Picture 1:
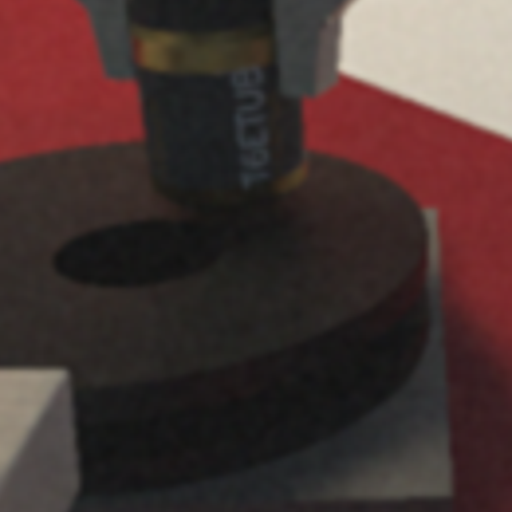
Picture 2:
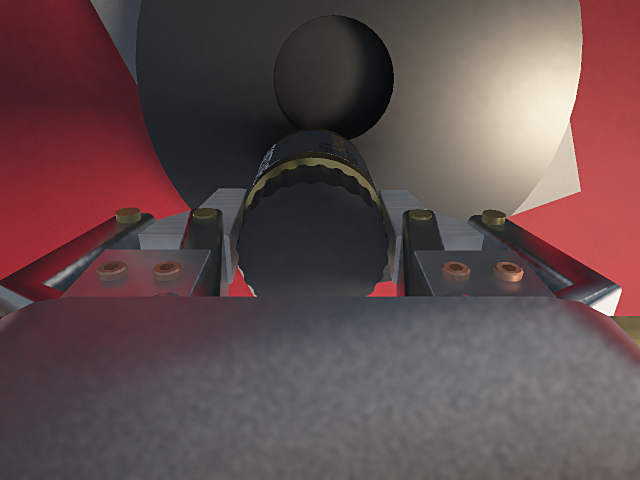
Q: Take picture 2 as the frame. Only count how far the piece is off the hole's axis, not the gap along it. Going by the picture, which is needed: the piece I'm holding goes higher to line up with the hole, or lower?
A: higher
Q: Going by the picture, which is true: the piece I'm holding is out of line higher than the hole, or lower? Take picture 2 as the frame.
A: lower
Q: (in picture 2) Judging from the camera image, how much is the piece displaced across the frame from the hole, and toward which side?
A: 6.1 mm toward the left
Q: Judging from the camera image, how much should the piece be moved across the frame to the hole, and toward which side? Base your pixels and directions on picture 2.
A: 6.1 mm toward the right
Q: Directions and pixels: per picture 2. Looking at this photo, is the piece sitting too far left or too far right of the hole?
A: It's sitting too far left.
